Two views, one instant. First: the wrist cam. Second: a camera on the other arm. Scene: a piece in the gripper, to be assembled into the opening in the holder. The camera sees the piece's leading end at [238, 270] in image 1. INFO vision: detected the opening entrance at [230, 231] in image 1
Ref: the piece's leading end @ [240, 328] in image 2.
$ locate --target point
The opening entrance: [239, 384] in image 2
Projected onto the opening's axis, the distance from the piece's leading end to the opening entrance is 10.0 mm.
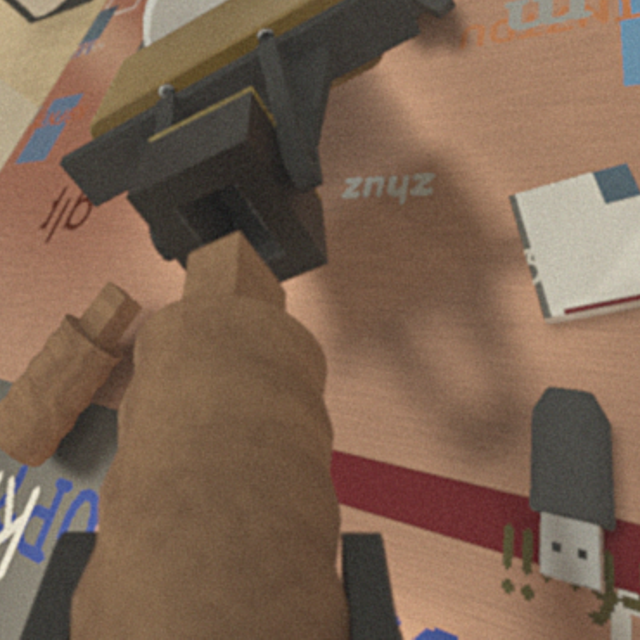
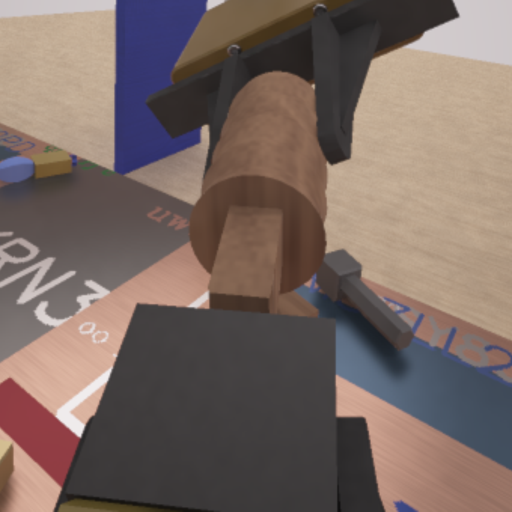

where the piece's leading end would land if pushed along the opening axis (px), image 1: [242, 235]
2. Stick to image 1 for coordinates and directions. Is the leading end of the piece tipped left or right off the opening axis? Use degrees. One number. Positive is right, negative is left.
-1
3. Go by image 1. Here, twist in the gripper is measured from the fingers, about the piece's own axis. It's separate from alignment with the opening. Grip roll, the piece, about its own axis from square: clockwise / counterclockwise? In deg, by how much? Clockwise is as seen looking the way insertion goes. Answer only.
29 degrees counterclockwise
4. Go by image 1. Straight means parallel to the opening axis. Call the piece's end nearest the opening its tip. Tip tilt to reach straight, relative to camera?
3° away from the camera.
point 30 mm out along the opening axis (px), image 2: [263, 230]
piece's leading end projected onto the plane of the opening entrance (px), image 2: [229, 390]
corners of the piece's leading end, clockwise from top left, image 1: [192, 252], [239, 231], [283, 287], [238, 306]
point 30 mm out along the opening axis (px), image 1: [214, 357]
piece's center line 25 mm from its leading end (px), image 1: [230, 395]
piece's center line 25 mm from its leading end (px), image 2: [259, 222]
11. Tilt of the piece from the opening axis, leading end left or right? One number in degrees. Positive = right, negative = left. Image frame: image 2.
-1
